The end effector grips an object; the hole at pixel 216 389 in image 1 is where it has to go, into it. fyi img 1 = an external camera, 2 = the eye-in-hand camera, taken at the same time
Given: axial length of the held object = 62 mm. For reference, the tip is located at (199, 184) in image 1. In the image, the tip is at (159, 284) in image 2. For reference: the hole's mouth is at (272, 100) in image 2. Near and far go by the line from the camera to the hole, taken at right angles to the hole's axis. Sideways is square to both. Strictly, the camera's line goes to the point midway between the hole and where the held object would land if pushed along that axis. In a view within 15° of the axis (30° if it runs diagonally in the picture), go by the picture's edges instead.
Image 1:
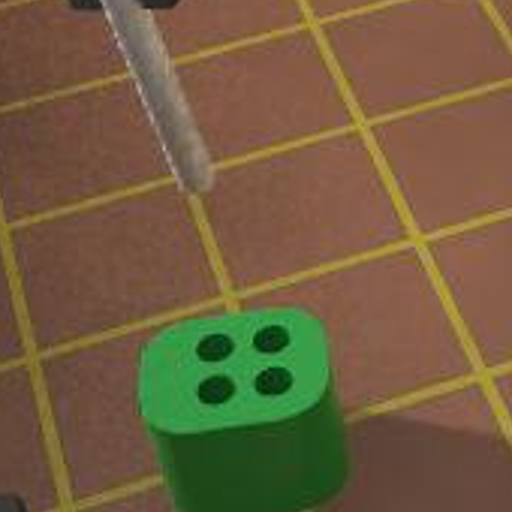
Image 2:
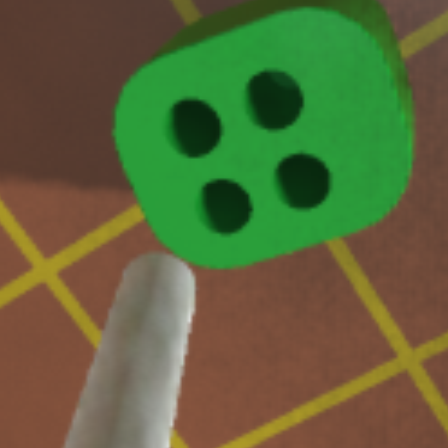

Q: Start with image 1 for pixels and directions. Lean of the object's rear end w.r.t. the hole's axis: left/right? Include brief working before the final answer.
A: Tip at (199, 184)
30 mm back along its center line: (151, 67)
If it were straight, that would be at (168, 67)
The difference has a component of 16.2 px left
At about 5.36 px/mm, that's 16.2 / 5.36 = 3.0 mm
Its rear end leans asin(3.0 / 30) = 6° that way, so its tip points right
Answer: left
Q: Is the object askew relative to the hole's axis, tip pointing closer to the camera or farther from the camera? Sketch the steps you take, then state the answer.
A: Tip at (199, 184)
30 mm back along its center line: (151, 67)
If it were straight, that would be at (168, 67)
The difference has a component of 4.6 px farther from the camera
At about 3.21 px/mm, that's 4.6 / 3.21 = 1.4 mm
Its rear end leans asin(1.4 / 30) = 3° that way, so its tip points closer to the camera
Answer: closer
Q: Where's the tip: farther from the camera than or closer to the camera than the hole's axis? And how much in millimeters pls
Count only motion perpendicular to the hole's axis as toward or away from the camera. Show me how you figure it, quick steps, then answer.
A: Image 1: tip at (199, 184), hole at (216, 389)
Image 2: tip at (159, 284), hole at (272, 100)
Let g be the gap along the axis, d the offset away from image 1's camera, and s the offset to the right in image 1
s ≈ 7.9 mm
In image 1 it looks 40.7 mm out along the axis: 0.68 g + 0.73 d - 0.01 s = 40.7
In image 2 it looks -1.9 mm across the axis (right is positive): 0.84 d - 0.54 s = -1.9
Solving: g = 56.9 mm, d = 2.8 mm
Answer: farther, 2.8 mm
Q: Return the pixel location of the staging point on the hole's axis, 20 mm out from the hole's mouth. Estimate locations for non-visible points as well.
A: (198, 328)
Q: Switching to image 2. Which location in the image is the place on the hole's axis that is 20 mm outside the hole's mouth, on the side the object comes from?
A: (255, 135)
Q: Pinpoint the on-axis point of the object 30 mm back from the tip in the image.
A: (124, 420)
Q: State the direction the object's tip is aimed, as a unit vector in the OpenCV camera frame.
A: [0.00, -0.48, 0.88]
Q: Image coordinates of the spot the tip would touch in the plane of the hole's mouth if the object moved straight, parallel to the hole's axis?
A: (236, 143)
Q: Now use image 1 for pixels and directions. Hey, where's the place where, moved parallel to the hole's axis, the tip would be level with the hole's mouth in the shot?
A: (248, 371)
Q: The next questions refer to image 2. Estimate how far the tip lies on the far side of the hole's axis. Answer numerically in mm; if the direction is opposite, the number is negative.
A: 8.2
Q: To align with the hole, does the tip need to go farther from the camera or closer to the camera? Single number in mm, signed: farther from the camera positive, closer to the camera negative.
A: -8.2
